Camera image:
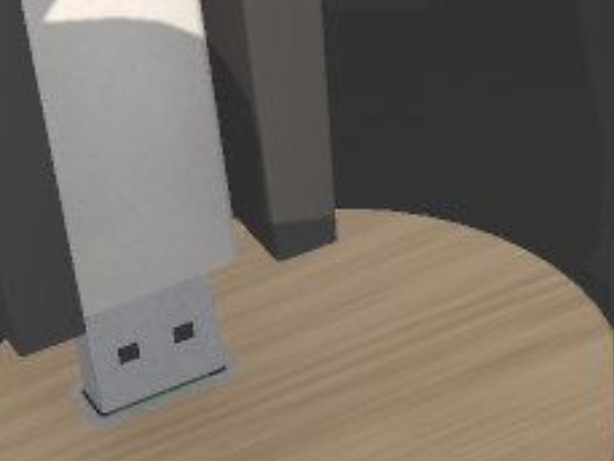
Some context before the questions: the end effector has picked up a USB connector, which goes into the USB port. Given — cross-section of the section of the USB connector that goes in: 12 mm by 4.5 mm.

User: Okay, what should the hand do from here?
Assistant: It's lined up and straight, so guide it straight in.
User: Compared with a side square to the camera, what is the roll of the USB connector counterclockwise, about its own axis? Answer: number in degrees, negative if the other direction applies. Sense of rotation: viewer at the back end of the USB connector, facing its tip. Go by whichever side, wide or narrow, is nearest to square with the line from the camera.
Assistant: 18
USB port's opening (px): (154, 379)
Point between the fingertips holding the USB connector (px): (130, 234)
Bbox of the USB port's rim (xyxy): [79, 342, 229, 419]
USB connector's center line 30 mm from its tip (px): (105, 103)
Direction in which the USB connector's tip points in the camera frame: [-0.01, 0.80, 0.59]
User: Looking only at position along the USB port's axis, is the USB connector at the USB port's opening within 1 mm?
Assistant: Yes
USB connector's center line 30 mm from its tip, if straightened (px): (105, 103)
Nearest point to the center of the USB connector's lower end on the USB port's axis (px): (154, 378)
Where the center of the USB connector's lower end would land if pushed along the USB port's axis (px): (155, 380)
